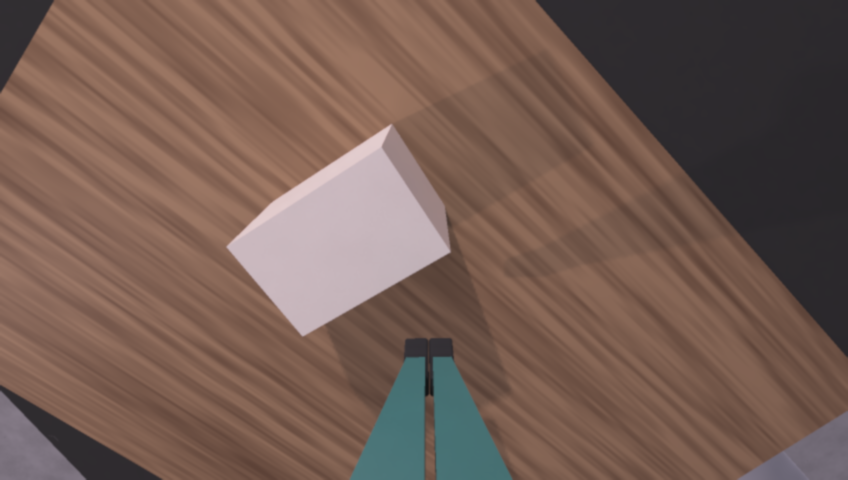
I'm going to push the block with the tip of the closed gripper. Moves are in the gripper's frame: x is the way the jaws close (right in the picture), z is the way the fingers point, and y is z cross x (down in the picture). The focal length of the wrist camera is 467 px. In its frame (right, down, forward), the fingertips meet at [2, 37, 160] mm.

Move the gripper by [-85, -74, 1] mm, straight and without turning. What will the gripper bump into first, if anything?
The block

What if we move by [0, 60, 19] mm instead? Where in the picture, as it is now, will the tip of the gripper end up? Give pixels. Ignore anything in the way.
[429, 438]

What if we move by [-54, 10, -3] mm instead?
[273, 377]

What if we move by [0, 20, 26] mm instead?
[429, 350]
